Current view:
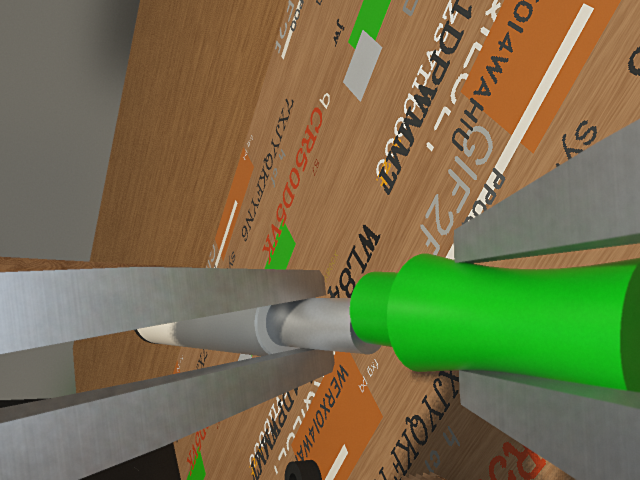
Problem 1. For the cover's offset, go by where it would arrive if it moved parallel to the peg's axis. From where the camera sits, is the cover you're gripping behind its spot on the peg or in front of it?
In front
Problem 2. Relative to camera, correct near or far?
Far
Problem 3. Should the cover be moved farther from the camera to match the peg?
Yes
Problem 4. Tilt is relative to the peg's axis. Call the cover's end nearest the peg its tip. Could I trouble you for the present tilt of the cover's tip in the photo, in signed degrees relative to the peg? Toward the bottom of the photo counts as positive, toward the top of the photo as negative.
-3°
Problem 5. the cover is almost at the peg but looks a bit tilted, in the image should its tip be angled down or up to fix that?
its tip should be angled down.
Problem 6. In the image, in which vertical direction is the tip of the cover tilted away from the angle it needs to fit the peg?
Up
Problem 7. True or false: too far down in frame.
False
